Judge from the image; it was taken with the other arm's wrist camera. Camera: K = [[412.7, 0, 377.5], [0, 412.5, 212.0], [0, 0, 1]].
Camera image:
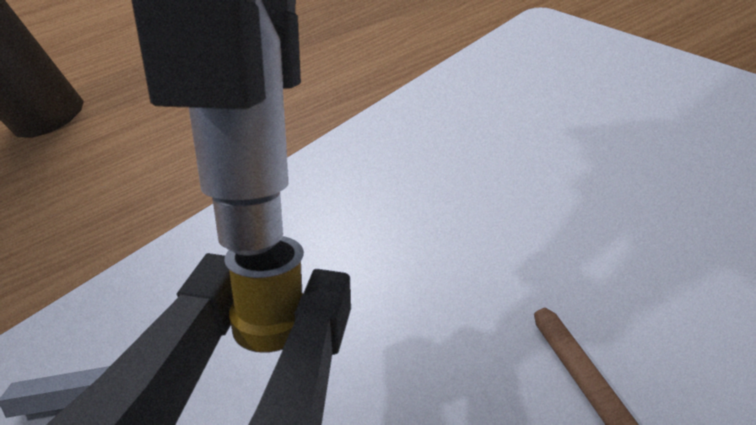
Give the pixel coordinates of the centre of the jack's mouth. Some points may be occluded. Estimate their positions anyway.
(265, 254)
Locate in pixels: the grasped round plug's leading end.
(252, 244)
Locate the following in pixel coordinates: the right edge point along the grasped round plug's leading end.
(274, 242)
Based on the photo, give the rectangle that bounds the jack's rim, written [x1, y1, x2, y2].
[234, 239, 294, 271]
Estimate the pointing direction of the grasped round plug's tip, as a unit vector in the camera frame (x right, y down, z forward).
[-0.02, 0.92, 0.39]
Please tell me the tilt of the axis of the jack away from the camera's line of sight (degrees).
57
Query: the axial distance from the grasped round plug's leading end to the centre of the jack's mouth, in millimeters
7
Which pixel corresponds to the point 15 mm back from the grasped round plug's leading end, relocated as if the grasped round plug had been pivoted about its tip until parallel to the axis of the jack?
(245, 182)
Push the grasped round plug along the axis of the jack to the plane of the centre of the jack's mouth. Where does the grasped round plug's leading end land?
(254, 270)
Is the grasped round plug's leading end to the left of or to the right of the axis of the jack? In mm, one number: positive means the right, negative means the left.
-3
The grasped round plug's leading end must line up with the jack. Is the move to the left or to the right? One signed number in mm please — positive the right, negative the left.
3
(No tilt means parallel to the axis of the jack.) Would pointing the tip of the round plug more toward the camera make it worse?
Yes
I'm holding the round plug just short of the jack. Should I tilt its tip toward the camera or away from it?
Away from the camera.
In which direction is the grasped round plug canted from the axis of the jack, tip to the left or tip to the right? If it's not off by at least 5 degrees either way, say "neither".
neither
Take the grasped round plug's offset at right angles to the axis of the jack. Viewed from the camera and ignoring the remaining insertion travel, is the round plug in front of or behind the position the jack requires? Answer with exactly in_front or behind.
in_front
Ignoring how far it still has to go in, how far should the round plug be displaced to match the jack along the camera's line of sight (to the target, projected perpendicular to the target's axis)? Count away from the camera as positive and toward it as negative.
+6 mm
